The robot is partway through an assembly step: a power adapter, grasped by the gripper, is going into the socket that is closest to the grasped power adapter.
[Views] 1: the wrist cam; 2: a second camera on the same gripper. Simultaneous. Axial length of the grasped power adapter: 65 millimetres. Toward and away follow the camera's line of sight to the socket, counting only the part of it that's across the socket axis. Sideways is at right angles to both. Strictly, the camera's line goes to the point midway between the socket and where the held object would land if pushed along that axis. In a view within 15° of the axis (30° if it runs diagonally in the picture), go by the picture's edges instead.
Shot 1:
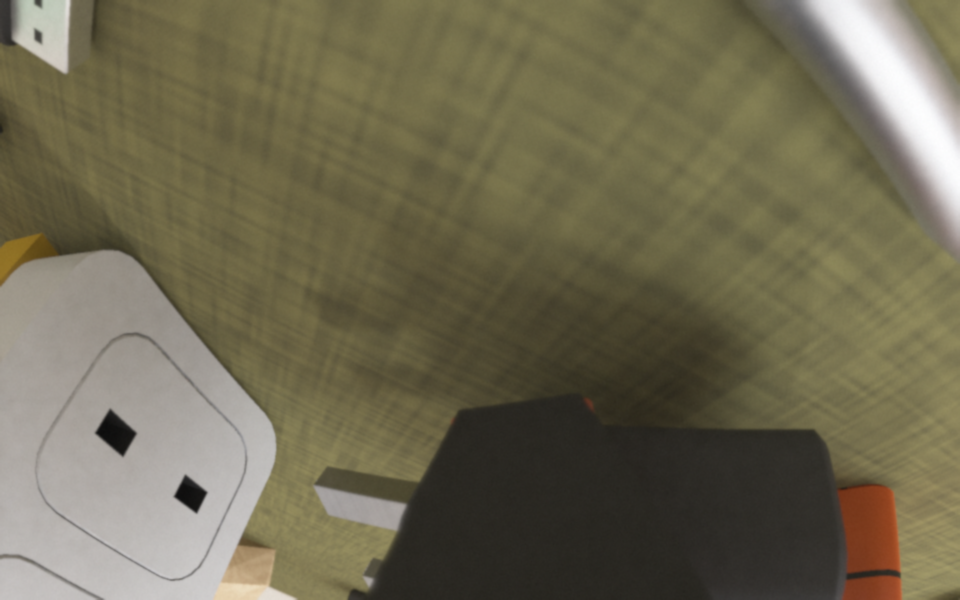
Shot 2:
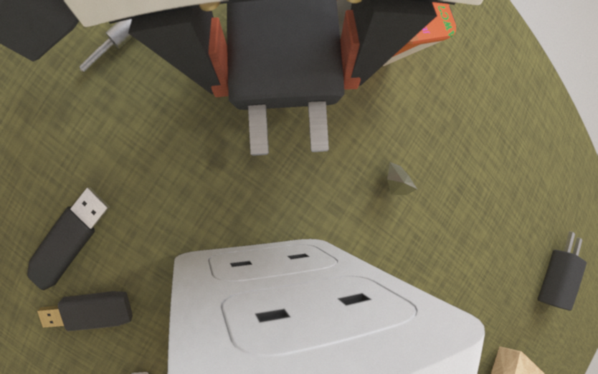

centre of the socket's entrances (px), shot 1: (155, 466)
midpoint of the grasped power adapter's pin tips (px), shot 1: (349, 537)
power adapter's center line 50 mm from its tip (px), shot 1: (686, 588)
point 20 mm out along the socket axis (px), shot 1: (225, 490)
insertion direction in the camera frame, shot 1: [-0.93, -0.01, 0.36]
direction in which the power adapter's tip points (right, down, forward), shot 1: [-0.93, 0.00, 0.36]
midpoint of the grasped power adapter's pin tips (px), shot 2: (289, 153)
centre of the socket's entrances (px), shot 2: (270, 260)
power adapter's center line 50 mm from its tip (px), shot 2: (282, 24)
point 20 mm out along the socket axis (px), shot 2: (266, 206)
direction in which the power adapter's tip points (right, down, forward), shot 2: [0.06, 0.99, 0.09]
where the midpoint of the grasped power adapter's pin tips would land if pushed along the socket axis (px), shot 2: (294, 256)
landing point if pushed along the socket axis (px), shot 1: (190, 488)
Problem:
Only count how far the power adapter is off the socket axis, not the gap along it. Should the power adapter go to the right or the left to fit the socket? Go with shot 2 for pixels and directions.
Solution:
It should go to the left.
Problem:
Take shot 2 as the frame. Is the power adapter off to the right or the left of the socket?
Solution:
It's off to the right.
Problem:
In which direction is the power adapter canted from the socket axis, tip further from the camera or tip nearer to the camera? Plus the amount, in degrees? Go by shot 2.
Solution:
0°
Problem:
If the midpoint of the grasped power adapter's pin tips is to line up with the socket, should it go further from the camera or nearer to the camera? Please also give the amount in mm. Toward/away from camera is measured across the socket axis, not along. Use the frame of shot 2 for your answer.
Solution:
nearer, 4 mm
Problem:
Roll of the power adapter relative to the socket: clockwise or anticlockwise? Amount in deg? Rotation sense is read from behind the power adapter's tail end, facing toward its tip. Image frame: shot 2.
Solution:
clockwise, 18°
